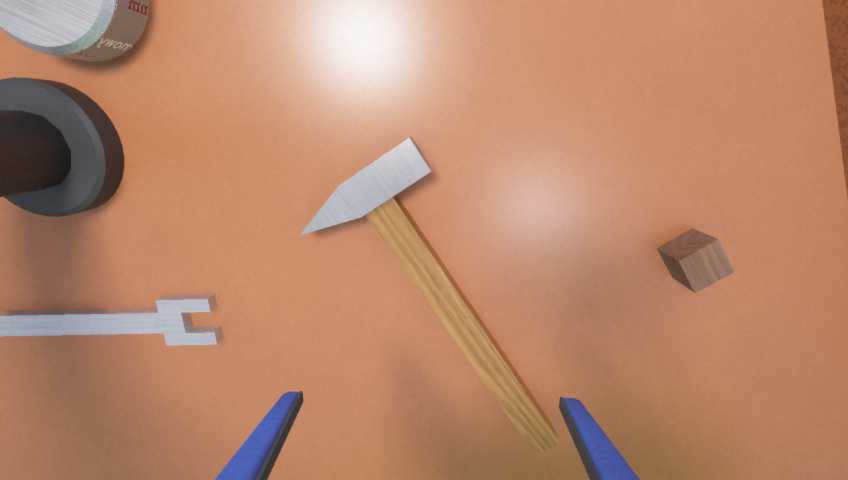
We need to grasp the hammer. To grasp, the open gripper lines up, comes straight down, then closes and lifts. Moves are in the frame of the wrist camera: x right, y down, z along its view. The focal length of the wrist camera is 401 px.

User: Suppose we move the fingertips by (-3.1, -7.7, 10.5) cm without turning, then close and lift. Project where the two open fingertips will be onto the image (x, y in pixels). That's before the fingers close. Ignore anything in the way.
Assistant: (303, 214) and (455, 216)

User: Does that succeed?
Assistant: No

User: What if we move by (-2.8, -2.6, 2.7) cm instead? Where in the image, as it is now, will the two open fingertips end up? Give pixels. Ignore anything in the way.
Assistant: (259, 315) and (476, 319)

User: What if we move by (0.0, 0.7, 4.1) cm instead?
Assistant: (328, 377) and (530, 381)

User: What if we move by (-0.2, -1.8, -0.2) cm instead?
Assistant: (296, 350) and (555, 356)

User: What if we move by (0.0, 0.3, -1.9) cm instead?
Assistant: (286, 426) and (577, 433)
